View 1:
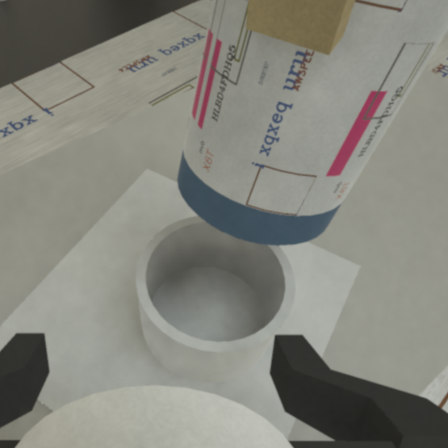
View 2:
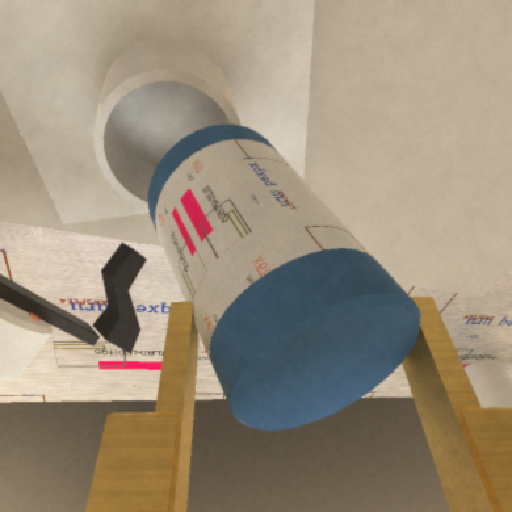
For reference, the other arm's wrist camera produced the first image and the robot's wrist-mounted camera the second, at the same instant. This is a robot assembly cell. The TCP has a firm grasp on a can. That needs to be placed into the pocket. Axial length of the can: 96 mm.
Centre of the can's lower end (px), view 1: (252, 195)
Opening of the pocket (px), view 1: (215, 275)
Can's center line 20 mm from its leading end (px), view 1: (271, 147)
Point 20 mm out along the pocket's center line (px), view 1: (220, 249)
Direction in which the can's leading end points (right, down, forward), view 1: [-0.16, 0.67, 0.73]
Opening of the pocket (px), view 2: (171, 151)
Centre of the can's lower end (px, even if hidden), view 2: (215, 192)
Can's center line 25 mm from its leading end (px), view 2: (237, 227)
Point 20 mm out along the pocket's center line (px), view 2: (172, 173)
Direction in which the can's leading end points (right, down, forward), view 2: [-0.36, -0.71, 0.61]
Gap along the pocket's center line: 36 mm
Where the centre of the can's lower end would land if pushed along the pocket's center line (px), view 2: (208, 151)
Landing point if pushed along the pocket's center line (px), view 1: (237, 250)

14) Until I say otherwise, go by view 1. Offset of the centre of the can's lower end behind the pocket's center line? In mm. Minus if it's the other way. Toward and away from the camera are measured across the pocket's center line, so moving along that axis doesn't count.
16

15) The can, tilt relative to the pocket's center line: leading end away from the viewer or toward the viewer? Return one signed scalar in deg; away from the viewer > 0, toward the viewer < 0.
-12.8

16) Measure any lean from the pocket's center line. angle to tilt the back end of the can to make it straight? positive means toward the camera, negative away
+12.8°

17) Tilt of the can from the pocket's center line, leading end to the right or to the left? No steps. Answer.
Left

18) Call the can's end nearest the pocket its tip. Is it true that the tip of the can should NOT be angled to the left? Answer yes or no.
yes

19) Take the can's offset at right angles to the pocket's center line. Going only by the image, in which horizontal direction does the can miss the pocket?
Rightward

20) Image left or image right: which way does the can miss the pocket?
Image right
